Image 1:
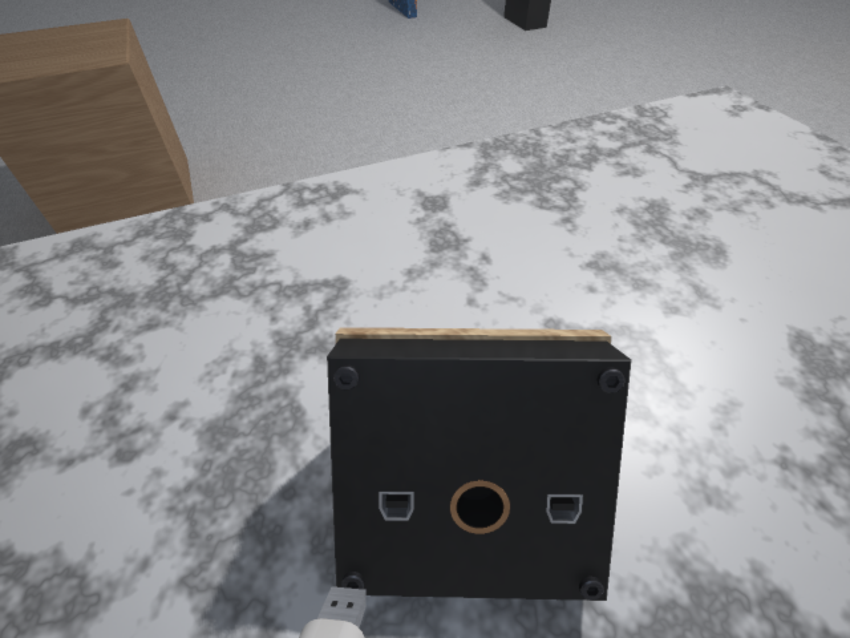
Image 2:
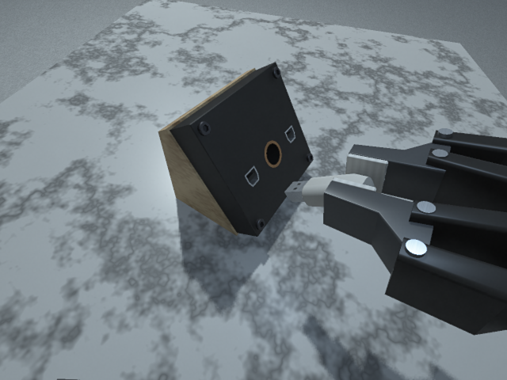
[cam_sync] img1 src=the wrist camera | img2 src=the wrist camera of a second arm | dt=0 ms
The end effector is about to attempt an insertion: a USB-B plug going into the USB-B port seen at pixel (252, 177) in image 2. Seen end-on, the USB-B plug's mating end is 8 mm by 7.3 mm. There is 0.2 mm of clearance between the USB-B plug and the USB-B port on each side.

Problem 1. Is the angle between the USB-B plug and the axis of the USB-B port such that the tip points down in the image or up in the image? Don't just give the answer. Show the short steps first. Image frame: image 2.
Tip at (291, 192)
10 mm back along its center line: (307, 192)
If it were straight, that would be at (309, 193)
The difference has a component of 1.2 px up in the image
At about 2.15 px/mm, that's 1.2 / 2.15 = 0.6 mm
Its rear end leans asin(0.6 / 10) = 3° that way, so its tip points down in the image
Answer: Down
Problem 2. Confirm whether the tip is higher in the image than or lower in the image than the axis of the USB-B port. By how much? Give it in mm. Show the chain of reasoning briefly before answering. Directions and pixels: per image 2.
Tip at (291, 192), USB-B port at (252, 177)
Gap along the axis ≈ 31.1 mm
Pushed straight in, it lands at (247, 191)
Its miss has a component of 14.4 px down in the image
Scale that way ≈ 1.71 px/mm
Offset = 14.4 / 1.71 = 8.4 mm
Answer: 8.4 mm lower
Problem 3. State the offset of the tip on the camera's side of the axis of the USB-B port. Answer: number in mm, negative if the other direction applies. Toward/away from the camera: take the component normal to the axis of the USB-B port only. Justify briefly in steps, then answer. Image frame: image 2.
Image 2: tip at (291, 192), USB-B port at (252, 177)
Image 1: tip at (348, 602), USB-B port at (396, 506)
Let g be the gap along the axis, d the offset away from image 2's camera, and s the offset downward in image 2
s ≈ 8.4 mm
In image 2 it looks 19.1 mm out along the axis: 0.72 g + 0.69 d - 0.03 s = 19.1
In image 1 it looks -8.3 mm across the axis (right is positive): 0.85 d - 0.53 s = -8.3
Solving: g = 31.2 mm, d = -4.5 mm
Answer: 4.5
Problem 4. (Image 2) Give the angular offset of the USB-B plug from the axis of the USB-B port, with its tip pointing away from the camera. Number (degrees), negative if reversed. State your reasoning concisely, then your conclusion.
If it were straight, the USB-B plug would be seen about 55° from end-on
It's seen about 46° from end-on
Its rear end leans 55 - 46 = 9° towards the camera, so its tip points away from the camera
Answer: 9
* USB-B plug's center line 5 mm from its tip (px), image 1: (342, 618)
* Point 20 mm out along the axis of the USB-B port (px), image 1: (390, 554)
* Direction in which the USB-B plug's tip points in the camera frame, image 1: [0.11, -0.08, 0.99]
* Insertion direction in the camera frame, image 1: [0.02, -0.21, 0.98]
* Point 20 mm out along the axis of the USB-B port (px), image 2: (279, 176)
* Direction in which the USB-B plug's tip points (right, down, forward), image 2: [-0.61, 0.04, 0.79]
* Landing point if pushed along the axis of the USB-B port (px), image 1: (366, 517)
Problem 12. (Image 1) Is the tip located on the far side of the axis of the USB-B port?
Yes
